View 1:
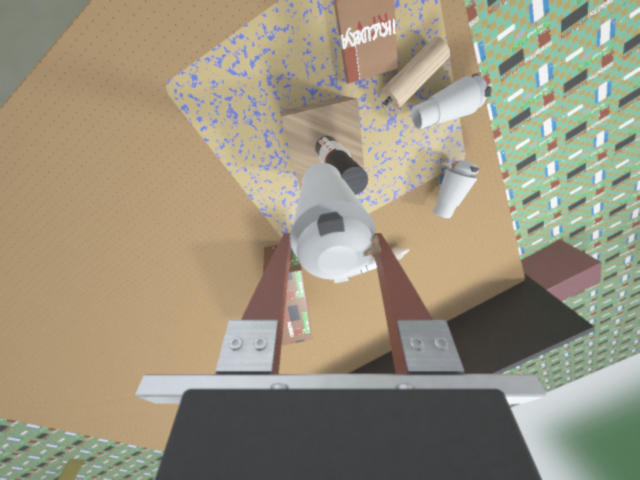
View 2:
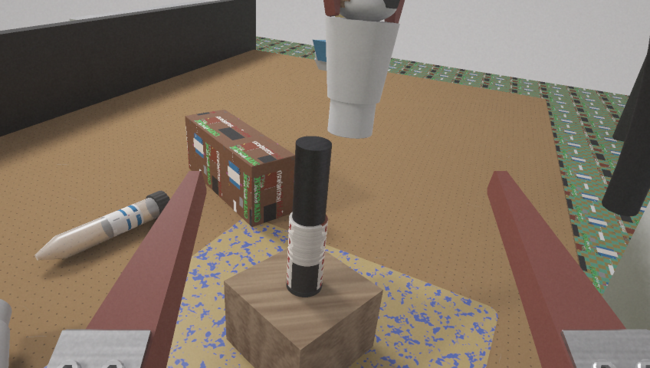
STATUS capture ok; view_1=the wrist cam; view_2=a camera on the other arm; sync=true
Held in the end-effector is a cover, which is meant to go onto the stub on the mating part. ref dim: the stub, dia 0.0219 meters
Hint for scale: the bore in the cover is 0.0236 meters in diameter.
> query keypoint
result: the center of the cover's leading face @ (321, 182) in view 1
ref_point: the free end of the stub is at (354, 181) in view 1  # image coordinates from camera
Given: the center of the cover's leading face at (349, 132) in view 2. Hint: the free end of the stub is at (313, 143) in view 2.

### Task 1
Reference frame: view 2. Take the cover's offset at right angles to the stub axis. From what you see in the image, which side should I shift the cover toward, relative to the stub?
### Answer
The left
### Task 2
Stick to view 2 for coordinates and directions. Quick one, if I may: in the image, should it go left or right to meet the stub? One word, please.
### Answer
left
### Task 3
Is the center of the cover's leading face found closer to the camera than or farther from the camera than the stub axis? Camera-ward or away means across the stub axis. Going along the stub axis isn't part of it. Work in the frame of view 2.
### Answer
Farther
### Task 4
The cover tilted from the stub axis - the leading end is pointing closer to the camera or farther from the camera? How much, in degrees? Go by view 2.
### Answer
Closer, 6.9°
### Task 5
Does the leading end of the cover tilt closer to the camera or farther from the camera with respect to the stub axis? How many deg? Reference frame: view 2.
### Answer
Closer, 6.9°
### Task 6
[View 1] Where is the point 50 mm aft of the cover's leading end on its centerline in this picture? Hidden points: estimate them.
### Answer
(329, 221)
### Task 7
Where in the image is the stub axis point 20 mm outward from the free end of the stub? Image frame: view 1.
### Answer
(362, 191)
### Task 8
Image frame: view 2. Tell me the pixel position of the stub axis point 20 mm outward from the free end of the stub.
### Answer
(316, 111)
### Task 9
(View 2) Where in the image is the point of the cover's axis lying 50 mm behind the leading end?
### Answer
(359, 48)
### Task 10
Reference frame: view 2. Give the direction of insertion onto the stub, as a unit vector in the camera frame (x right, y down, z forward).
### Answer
[-0.08, 0.87, 0.48]
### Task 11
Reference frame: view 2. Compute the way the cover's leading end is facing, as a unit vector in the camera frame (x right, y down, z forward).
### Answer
[-0.09, 0.92, 0.37]
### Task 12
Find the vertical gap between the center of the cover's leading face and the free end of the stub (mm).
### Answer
3.7 mm
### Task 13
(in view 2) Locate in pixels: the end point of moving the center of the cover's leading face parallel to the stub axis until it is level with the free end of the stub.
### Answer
(349, 137)
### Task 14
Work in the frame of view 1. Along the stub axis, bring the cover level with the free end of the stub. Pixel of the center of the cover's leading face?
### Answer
(320, 180)
